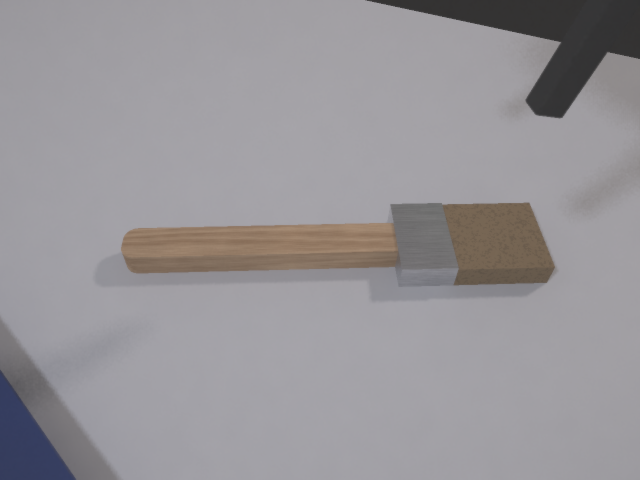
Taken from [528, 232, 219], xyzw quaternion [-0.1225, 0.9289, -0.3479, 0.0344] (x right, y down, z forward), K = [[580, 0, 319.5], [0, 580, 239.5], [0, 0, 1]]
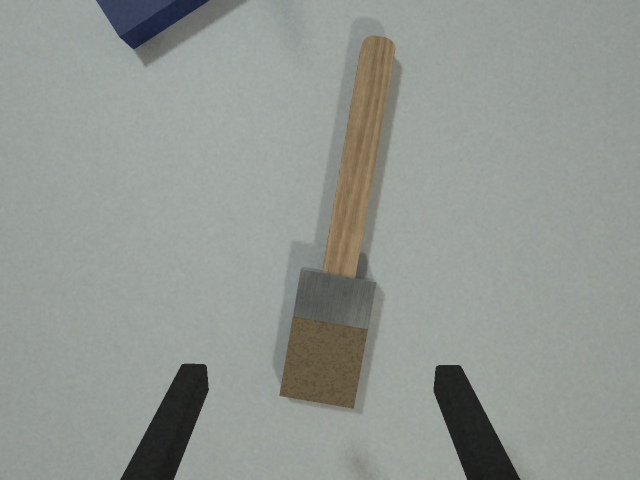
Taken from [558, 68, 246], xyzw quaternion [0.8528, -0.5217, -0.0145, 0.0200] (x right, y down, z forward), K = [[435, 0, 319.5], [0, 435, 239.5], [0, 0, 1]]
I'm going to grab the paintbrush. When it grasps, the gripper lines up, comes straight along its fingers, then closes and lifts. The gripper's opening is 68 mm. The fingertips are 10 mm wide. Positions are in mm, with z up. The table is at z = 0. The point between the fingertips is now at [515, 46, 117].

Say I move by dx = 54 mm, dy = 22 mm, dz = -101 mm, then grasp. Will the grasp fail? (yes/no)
yes
